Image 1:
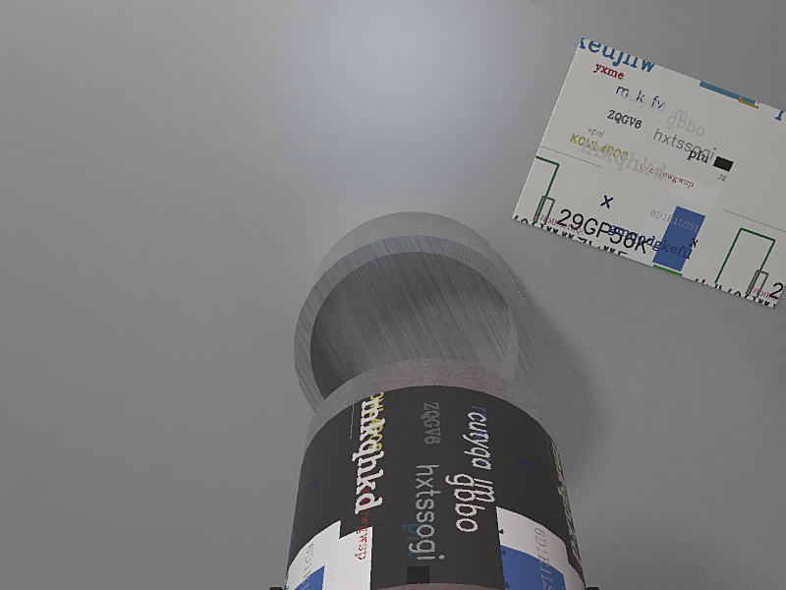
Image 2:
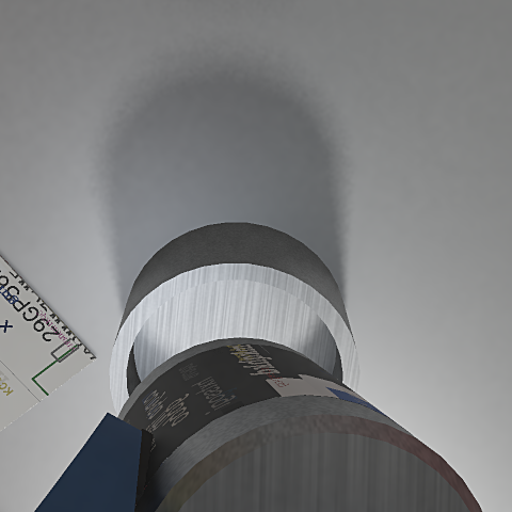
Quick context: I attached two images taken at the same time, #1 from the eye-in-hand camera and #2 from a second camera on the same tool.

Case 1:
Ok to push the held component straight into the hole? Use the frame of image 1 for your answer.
No. Tilt the held component's back end 19° nearer to the camera, pivoting on its leading end. Shift the held component 2.3 mm to the left and 4.9 mm nearer to the camera. Then push it straight in.
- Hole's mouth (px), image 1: [414, 353]
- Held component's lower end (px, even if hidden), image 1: [430, 448]
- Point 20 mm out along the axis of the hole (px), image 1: [415, 381]
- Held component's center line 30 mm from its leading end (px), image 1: [433, 564]
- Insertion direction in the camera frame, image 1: [0.00, -0.29, 0.96]
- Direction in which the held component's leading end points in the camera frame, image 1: [0.01, -0.58, 0.81]
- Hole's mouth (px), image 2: [234, 380]
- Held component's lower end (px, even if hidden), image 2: [234, 465]
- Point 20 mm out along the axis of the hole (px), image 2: [234, 420]
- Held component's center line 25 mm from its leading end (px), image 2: [258, 507]
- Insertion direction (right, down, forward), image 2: [0.00, -0.29, 0.96]
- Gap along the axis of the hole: 47.0 mm
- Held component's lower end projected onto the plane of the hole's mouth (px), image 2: [235, 361]
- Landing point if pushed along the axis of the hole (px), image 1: [423, 369]
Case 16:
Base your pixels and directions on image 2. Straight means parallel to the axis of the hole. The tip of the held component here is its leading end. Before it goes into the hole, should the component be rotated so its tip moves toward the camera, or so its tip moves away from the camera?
It should be rotated so its tip moves toward the camera.
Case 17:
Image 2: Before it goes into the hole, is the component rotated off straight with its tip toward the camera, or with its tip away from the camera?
It's rotated with its tip away from the camera.
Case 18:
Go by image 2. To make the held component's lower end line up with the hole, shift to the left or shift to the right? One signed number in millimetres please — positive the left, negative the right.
+0.3
